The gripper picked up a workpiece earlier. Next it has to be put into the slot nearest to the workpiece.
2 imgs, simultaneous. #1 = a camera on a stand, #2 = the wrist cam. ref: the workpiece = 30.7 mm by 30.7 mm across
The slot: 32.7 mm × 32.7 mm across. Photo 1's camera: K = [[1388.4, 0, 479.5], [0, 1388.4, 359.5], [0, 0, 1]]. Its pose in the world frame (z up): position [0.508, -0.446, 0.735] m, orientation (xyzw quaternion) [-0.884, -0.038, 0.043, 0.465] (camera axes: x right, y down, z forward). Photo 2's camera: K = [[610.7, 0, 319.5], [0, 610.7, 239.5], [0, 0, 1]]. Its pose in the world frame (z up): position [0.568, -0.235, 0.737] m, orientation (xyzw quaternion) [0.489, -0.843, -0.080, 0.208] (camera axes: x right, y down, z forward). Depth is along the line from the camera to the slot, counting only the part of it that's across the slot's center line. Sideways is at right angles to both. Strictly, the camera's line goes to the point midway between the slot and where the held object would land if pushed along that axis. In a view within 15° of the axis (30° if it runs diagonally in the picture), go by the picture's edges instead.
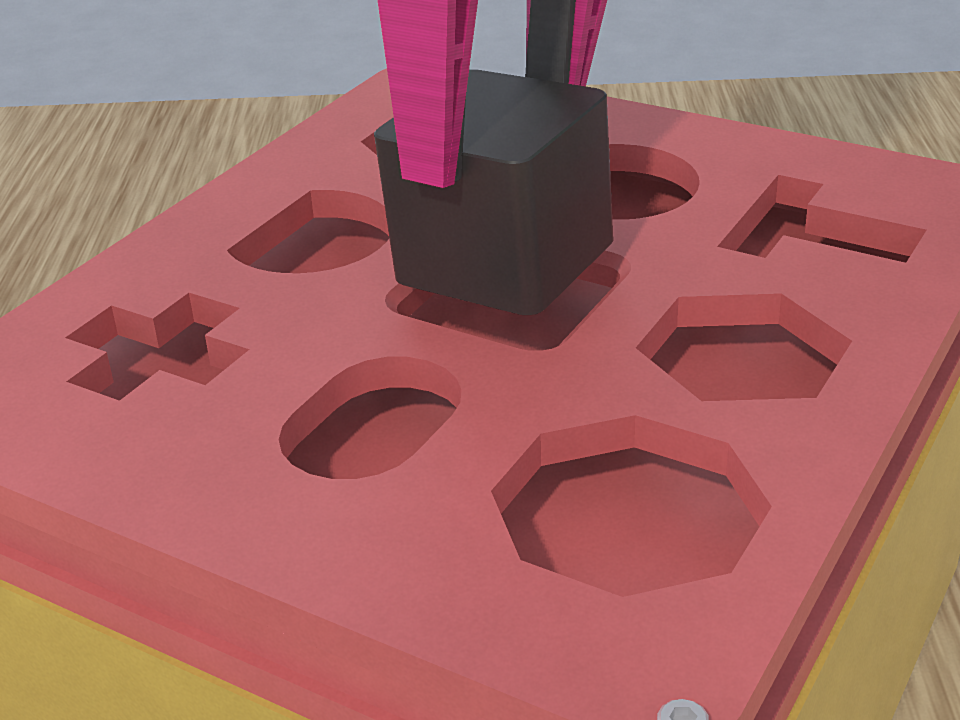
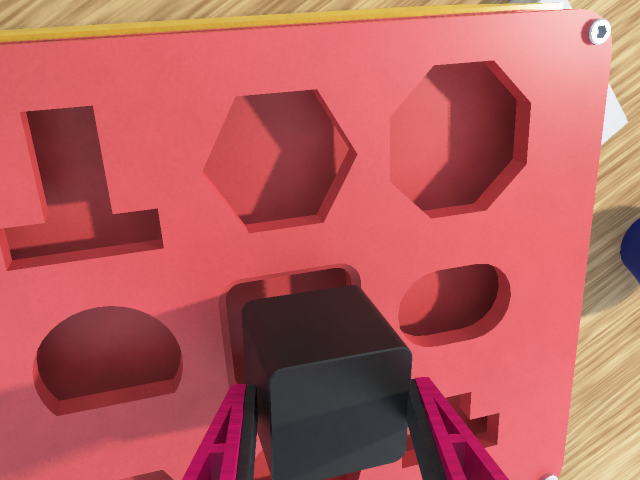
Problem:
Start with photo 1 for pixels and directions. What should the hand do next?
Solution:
Swing the workpiece's back end 3 deg right, pivoting on its leading end. Shift the workpiece 1.0 mm away from the camera. Then slide it straight in.
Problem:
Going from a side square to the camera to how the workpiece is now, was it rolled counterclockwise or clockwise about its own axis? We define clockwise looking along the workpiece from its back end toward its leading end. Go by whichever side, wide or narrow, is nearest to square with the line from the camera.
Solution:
clockwise
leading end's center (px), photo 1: (505, 259)
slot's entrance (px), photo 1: (509, 282)
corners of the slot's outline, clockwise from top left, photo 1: (387, 303), (477, 224), (627, 262), (546, 349)
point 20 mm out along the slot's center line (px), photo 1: (506, 185)
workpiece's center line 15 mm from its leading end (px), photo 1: (498, 186)
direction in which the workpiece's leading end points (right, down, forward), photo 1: [0.09, 0.82, 0.56]
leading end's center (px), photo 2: (304, 345)
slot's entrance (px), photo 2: (294, 336)
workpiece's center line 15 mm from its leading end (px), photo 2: (322, 380)
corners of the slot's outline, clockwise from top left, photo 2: (224, 289), (353, 268), (356, 377), (238, 402)
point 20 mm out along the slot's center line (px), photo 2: (315, 377)
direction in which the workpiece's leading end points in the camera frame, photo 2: [-0.30, -0.38, 0.88]
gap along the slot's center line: 5.4 mm
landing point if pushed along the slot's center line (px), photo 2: (299, 335)
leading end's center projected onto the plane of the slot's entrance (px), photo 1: (506, 285)
